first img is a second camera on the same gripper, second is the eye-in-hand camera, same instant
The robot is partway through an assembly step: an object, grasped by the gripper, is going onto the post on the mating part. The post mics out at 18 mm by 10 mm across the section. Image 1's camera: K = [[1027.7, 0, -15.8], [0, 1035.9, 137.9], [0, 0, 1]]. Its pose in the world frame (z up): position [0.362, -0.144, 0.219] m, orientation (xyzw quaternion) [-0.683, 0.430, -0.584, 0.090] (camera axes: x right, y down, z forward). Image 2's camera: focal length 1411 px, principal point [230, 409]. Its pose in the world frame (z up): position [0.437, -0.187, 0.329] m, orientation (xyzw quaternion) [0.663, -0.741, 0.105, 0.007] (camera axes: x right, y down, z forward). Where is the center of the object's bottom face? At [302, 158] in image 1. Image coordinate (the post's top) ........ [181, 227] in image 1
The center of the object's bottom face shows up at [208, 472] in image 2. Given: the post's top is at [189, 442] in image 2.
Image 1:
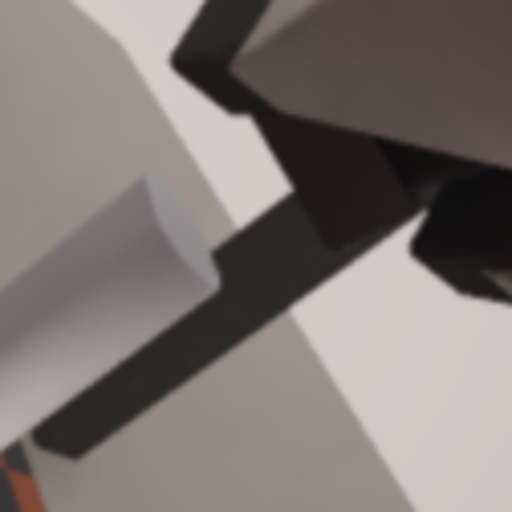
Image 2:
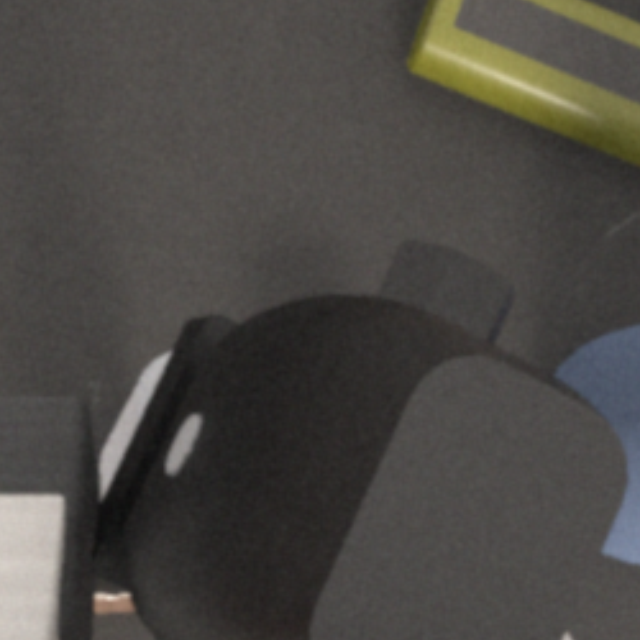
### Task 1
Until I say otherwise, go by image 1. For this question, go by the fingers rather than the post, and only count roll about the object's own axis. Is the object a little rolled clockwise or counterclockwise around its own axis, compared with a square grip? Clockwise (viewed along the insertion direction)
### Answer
Clockwise
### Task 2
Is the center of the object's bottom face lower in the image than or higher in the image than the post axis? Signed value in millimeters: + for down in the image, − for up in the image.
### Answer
2.0
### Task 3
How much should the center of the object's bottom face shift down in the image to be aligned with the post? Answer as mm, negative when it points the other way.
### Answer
-2.0
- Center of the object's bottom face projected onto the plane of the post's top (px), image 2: [188, 487]
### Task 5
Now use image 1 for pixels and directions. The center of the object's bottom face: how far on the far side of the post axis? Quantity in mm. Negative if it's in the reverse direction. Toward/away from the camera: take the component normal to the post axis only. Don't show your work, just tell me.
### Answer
-3.9
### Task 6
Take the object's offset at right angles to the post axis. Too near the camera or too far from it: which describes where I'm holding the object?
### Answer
Too near the camera.
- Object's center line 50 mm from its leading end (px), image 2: [436, 542]
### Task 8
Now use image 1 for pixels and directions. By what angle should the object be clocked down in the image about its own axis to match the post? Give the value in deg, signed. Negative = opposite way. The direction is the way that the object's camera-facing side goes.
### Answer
27
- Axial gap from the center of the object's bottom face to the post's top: 14.5 mm
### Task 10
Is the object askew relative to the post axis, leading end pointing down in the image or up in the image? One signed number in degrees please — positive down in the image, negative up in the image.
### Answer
-10
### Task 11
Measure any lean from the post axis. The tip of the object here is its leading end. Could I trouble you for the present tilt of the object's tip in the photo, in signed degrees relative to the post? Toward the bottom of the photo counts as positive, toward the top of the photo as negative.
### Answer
-10°
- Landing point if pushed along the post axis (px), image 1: [186, 247]
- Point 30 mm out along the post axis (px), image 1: [422, 40]
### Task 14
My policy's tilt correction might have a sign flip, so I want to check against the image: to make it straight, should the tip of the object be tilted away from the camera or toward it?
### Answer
The tip should be tilted toward the camera.
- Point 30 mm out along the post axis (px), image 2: [238, 392]
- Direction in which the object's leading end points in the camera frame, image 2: [-0.25, -0.03, 0.97]
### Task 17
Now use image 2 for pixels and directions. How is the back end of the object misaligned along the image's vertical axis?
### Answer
Tilted down
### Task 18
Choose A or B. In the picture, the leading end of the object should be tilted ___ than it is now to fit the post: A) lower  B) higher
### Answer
A
